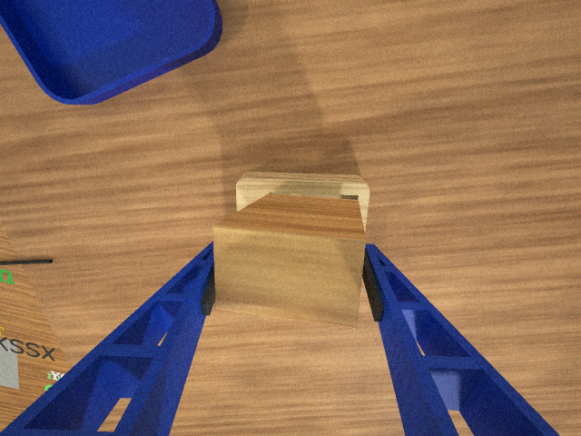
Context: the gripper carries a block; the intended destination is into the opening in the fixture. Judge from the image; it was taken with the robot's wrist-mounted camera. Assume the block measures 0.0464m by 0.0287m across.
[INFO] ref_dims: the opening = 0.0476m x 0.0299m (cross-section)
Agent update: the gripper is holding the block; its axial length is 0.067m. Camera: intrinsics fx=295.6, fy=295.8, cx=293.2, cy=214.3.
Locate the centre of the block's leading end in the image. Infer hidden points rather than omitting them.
(311, 223)

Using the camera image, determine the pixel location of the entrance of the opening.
(312, 220)

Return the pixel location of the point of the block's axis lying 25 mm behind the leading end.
(304, 237)

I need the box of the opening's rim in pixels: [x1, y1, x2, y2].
[269, 192, 358, 246]

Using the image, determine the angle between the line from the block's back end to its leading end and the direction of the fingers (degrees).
18.6

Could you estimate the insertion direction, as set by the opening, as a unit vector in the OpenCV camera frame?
[0.02, -0.35, 0.94]

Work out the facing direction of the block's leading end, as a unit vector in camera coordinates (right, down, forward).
[0.18, -0.22, 0.96]

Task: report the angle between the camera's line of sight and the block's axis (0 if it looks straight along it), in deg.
16.0

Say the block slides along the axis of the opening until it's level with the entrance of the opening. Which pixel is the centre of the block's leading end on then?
(310, 217)

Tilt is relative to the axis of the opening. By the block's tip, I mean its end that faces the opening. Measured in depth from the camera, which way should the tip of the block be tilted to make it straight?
Toward the camera

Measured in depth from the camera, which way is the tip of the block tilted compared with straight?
Away from the camera

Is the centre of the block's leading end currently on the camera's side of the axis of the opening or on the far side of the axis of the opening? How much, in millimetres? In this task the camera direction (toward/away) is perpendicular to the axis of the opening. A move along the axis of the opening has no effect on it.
1.4 mm to the camera's side

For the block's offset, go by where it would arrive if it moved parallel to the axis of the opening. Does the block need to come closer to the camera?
No.

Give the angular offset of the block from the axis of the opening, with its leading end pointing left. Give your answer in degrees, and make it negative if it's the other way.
-8.3

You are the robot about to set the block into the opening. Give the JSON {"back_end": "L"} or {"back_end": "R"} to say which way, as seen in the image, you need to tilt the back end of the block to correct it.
{"back_end": "R"}
